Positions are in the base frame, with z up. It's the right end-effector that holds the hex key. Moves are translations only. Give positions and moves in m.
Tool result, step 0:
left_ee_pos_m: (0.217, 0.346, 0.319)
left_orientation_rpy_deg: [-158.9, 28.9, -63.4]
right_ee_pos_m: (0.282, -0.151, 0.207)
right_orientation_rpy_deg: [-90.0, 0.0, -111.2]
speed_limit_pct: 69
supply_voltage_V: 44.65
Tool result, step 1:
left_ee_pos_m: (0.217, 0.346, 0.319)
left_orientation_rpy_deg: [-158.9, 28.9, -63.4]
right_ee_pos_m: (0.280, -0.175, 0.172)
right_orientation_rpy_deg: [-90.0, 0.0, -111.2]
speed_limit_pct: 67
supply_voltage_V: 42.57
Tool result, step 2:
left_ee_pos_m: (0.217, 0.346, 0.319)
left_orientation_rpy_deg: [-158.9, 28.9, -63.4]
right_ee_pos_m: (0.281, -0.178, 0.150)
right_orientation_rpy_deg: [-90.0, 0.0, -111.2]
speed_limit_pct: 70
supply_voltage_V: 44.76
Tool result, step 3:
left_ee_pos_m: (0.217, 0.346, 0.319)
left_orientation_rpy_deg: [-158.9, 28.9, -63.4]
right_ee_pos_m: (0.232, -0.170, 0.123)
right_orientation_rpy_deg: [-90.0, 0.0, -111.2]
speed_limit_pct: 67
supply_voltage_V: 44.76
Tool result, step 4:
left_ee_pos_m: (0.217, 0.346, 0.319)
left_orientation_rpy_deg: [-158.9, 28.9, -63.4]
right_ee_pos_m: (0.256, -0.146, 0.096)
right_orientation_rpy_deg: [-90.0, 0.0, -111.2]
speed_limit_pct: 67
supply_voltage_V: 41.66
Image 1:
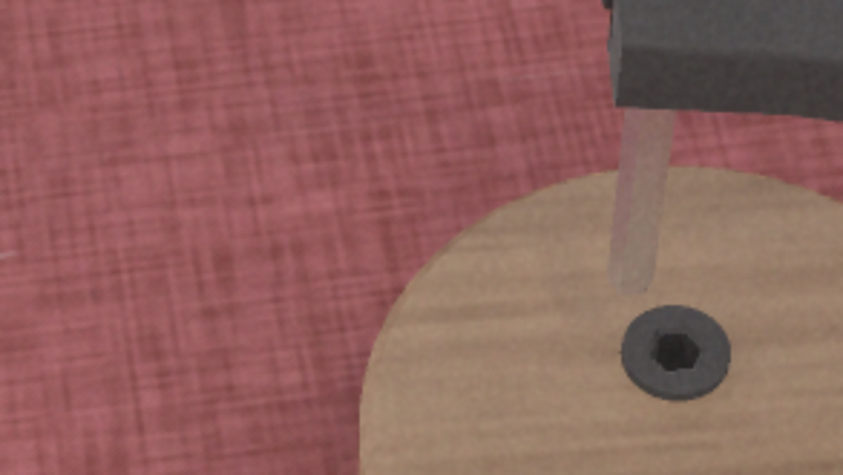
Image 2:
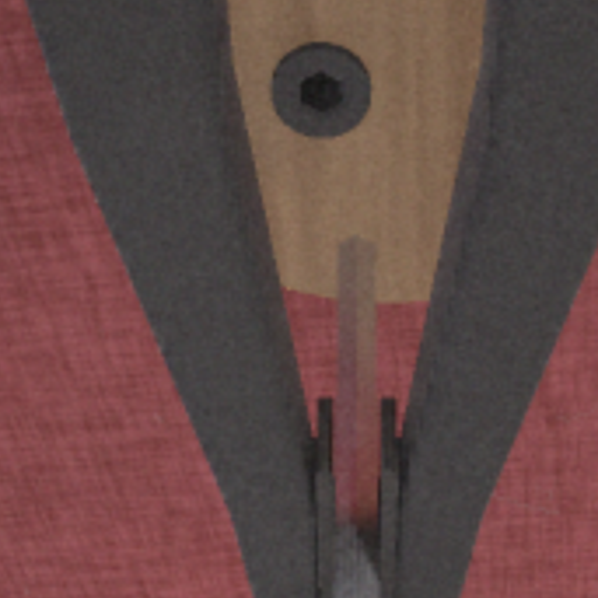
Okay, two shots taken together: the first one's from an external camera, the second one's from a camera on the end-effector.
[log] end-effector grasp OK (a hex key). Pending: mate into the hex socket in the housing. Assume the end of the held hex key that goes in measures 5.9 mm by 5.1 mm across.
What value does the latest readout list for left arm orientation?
[-158.9, 28.9, -63.4]
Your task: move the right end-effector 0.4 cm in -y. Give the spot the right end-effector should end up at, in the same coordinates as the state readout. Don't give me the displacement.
(0.256, -0.150, 0.096)
